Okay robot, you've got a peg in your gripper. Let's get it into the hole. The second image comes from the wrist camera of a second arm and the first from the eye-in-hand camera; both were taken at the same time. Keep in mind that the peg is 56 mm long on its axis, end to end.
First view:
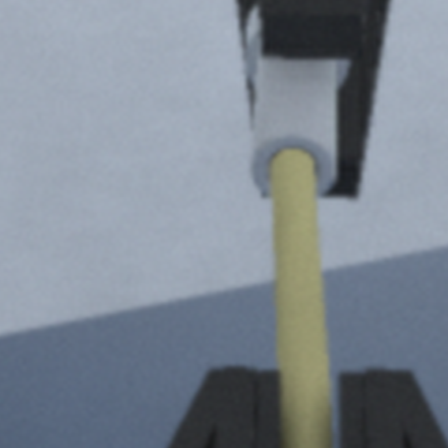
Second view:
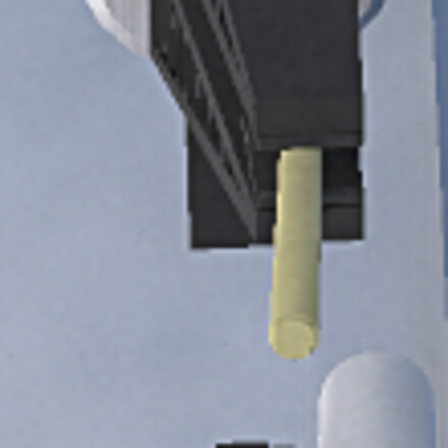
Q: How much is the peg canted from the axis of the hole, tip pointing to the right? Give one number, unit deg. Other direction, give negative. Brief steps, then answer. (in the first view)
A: Tip at (292, 165)
30 mm back along its center line: (301, 342)
If it were straight, that would be at (286, 348)
The difference has a component of 14.9 px to the right
At about 11.63 px/mm, that's 14.9 / 11.63 = 1.3 mm
Its rear end leans asin(1.3 / 30) = 2° that way, so its tip points to the left
Answer: -2
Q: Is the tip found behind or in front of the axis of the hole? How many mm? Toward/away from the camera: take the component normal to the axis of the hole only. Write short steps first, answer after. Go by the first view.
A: The first view: tip at (292, 165), hole at (293, 170)
The second view: tip at (294, 338), hole at (377, 399)
Let g be the gap along the axis, d the offset away from the first view's camera, and s the offset to the right in the first view
s ≈ -0.2 mm
In the first view it looks -0.5 mm out along the axis: 0.52 g + 0.85 d = -0.5
In the second view it looks -7.0 mm across the axis (right is positive): 1.0 d + 0.02 s = -7.0
Solving: g = 10.5 mm, d = -7.0 mm
Answer: 7.0 mm in front
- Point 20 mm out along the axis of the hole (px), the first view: (290, 279)
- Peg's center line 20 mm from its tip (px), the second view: (297, 246)
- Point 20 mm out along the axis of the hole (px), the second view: (377, 288)
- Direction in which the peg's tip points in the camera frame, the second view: [0.02, 0.28, -0.96]
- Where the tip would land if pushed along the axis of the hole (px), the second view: (289, 399)
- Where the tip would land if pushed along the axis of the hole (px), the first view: (293, 112)
